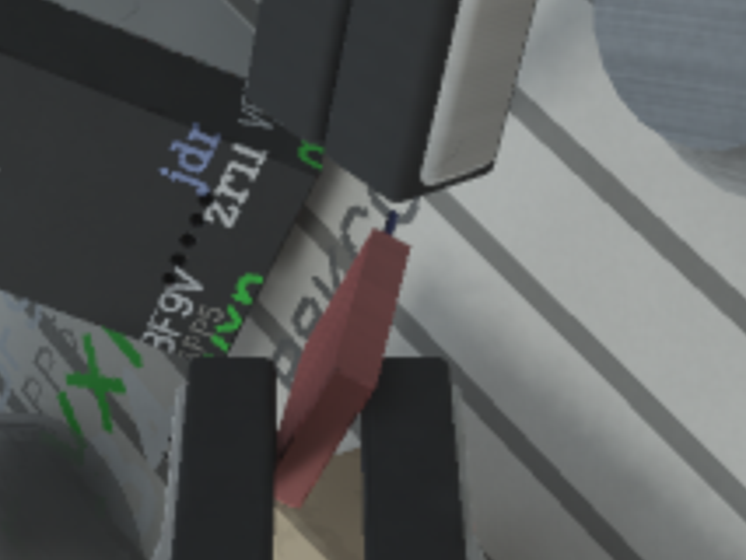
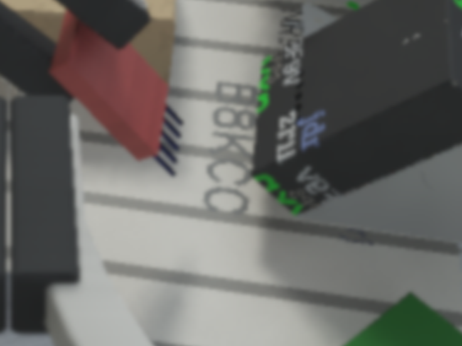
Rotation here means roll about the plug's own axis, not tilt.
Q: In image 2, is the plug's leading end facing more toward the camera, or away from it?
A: Away

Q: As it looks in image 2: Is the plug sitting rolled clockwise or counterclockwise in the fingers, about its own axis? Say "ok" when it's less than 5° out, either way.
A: Clockwise

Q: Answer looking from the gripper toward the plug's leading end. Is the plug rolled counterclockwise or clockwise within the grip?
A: Clockwise
